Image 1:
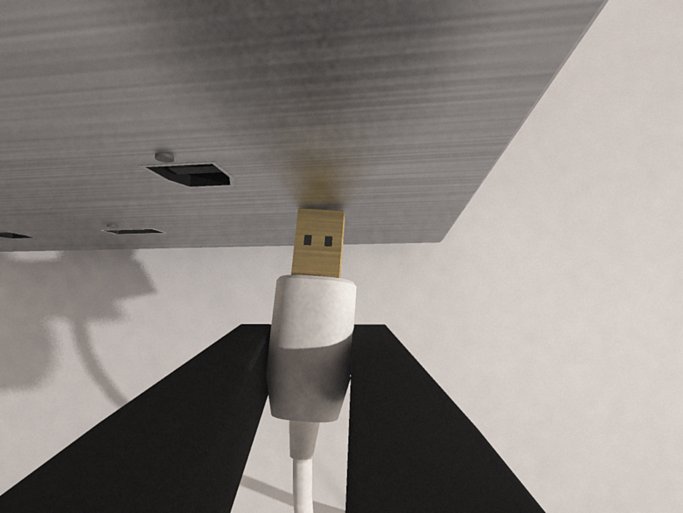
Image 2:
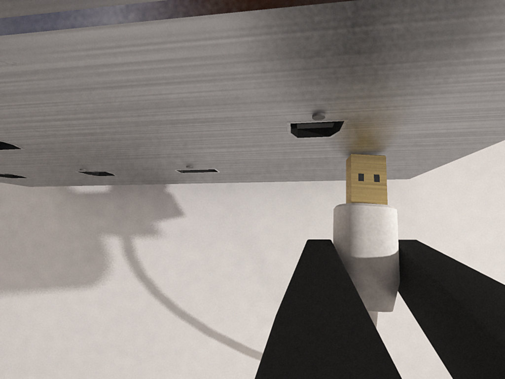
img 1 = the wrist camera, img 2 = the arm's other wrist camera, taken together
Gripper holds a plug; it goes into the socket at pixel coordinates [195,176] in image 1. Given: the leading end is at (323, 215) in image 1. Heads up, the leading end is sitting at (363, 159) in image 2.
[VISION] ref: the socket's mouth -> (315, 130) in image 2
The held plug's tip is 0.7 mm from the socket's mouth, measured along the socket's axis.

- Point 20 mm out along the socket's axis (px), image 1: (186, 330)
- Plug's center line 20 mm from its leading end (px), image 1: (313, 327)
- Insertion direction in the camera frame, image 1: [0.00, -0.99, 0.14]
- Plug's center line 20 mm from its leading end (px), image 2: (364, 241)
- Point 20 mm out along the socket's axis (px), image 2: (318, 243)
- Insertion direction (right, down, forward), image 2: [0.00, -0.99, 0.14]
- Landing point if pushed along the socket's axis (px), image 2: (363, 156)
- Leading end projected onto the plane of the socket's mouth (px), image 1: (323, 211)

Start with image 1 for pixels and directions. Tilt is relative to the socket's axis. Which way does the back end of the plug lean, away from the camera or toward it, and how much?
Toward the camera, 4 degrees.

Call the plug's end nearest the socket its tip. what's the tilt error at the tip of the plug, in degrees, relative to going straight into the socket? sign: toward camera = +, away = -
-4°

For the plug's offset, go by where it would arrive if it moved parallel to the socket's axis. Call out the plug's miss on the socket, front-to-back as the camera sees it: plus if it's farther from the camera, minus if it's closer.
+15.4 mm

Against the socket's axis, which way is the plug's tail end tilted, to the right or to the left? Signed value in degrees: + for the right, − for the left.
-5

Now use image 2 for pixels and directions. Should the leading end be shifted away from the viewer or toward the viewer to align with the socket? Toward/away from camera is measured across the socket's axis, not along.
Toward

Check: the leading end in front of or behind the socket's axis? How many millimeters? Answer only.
23.0 mm behind
